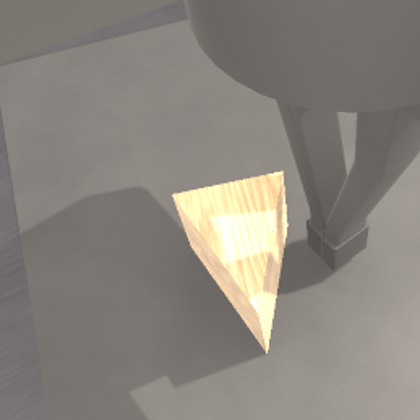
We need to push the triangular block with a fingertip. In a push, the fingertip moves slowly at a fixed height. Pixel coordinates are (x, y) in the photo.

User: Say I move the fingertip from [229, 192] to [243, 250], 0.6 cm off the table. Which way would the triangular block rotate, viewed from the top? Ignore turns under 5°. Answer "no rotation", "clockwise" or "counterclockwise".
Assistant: no rotation

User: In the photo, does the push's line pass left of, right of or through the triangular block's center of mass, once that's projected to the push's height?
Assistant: Through it
